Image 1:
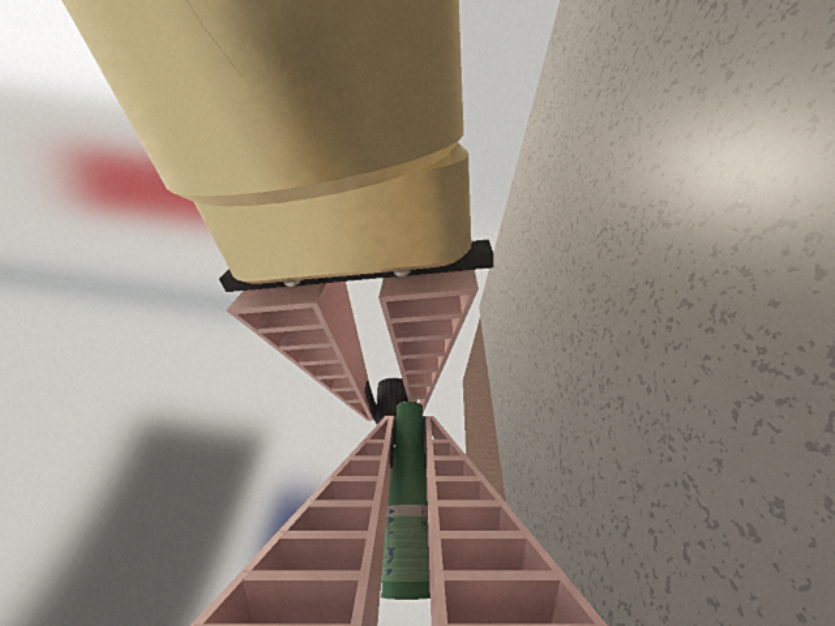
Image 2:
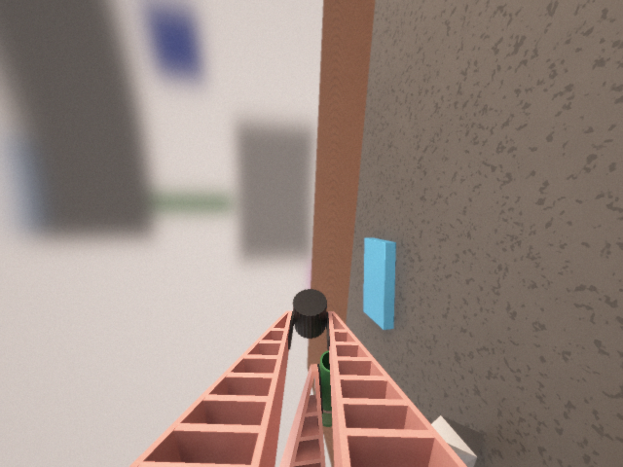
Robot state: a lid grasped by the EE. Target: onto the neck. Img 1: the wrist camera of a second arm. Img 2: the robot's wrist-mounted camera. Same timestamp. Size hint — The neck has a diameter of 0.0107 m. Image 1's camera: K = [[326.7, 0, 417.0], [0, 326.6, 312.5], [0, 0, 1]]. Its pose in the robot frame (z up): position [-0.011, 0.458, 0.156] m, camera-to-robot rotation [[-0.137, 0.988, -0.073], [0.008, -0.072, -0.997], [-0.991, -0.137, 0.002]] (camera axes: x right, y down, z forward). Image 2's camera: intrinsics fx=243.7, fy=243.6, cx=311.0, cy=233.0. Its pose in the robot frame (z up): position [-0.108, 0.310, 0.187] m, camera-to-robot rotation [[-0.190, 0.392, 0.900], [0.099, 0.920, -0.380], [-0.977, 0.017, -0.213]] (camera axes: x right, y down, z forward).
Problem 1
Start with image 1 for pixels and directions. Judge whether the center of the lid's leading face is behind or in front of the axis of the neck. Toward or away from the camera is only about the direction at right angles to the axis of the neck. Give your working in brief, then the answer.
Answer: Image 1: leading end at [393, 422], neck at [409, 406]
Image 2: leading end at [310, 324], neck at [331, 360]
Let g be the gap along the axis, d the offset away from image 1's camera, and s the offset to the right in image 1
s ≈ -6.9 mm
In image 1 it looks -7.3 mm out along the axis: 0.93 g - 0.36 d - 0.01 s = -7.3
In image 2 it looks 15.9 mm out along the axis: 0.47 g + 0.84 d + 0.27 s = 15.9
Solving: g = 0.2 mm, d = 21.0 mm
Final answer: Behind
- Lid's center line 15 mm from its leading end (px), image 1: [394, 391]
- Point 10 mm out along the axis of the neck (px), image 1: [410, 383]
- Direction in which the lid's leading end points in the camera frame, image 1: [0.00, 0.80, -0.60]
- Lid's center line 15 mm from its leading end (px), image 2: [309, 306]
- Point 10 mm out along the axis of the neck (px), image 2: [332, 349]
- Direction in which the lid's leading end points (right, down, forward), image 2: [0.00, 0.82, 0.57]
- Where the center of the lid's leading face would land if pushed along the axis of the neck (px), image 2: [310, 324]
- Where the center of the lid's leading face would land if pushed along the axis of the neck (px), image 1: [393, 422]
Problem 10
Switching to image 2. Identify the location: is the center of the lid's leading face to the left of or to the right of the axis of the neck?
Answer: Left
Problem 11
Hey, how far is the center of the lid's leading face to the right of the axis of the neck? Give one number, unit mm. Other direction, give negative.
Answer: -11.2
